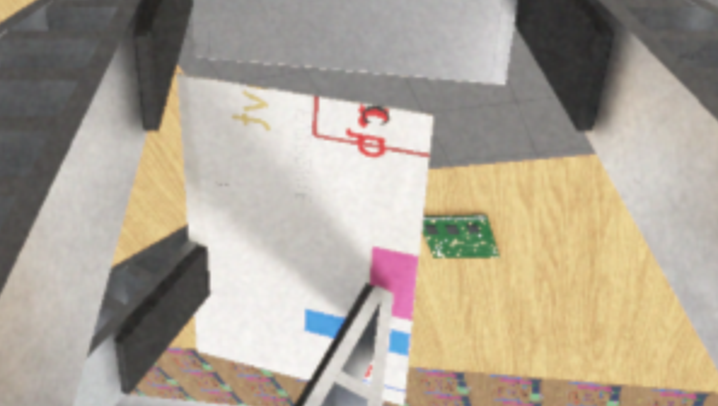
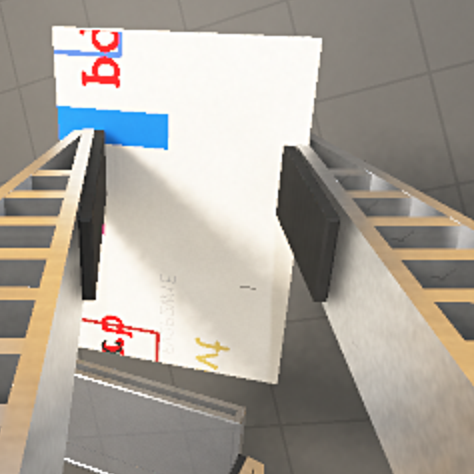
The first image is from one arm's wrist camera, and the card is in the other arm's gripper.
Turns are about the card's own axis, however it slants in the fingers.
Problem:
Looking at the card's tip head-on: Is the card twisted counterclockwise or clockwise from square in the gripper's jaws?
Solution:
Counterclockwise
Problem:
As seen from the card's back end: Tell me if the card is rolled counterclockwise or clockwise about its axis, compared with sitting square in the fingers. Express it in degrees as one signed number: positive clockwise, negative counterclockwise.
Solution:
14
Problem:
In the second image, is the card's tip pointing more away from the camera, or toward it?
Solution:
Away
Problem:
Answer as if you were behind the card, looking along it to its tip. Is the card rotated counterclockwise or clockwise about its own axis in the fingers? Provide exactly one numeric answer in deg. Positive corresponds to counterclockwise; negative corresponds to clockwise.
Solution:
-14
